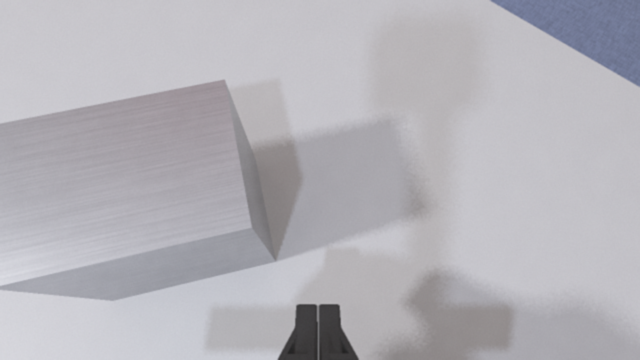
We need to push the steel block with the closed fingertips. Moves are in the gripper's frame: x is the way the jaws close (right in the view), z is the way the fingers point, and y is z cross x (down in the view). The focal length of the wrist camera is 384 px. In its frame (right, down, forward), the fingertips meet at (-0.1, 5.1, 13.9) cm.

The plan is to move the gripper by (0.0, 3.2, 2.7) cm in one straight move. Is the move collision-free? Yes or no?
Yes

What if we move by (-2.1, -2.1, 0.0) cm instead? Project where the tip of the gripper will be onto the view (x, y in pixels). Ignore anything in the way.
(255, 276)

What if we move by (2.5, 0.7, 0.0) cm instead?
(385, 334)

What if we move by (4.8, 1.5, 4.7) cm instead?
(416, 263)

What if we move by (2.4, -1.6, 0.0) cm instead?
(387, 287)

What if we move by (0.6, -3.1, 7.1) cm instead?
(330, 156)

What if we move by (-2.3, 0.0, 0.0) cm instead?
(253, 321)

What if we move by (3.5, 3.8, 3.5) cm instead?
(390, 315)
